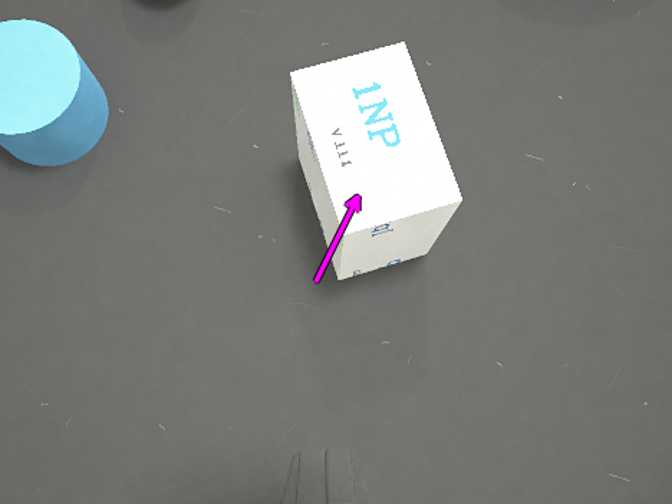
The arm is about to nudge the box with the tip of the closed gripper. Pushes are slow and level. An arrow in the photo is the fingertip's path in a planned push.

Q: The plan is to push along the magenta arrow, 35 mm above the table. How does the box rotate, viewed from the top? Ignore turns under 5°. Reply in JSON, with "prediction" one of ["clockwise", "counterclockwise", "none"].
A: {"prediction": "counterclockwise"}
